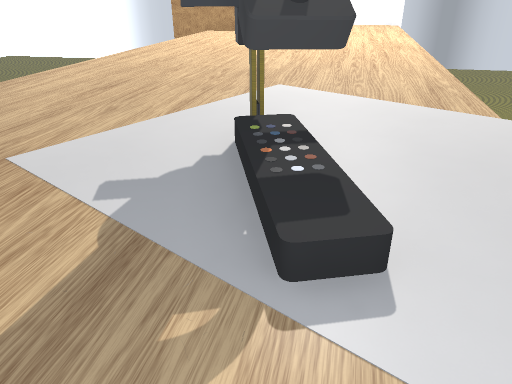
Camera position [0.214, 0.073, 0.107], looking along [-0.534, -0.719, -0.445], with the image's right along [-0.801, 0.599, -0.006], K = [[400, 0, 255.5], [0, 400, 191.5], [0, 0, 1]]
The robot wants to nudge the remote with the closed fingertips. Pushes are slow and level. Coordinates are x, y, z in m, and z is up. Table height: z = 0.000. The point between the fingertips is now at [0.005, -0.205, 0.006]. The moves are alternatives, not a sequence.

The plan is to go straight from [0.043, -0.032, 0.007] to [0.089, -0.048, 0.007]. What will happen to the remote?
It slides, and turns clockwise by about 15° (seen from above).

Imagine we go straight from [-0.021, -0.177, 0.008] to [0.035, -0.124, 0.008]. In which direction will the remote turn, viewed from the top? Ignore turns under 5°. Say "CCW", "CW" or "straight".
CCW

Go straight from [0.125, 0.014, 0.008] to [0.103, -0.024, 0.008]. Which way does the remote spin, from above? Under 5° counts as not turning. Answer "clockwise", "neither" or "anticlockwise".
neither

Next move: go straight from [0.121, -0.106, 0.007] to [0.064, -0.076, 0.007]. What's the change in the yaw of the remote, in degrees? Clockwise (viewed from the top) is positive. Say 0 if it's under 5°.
-20
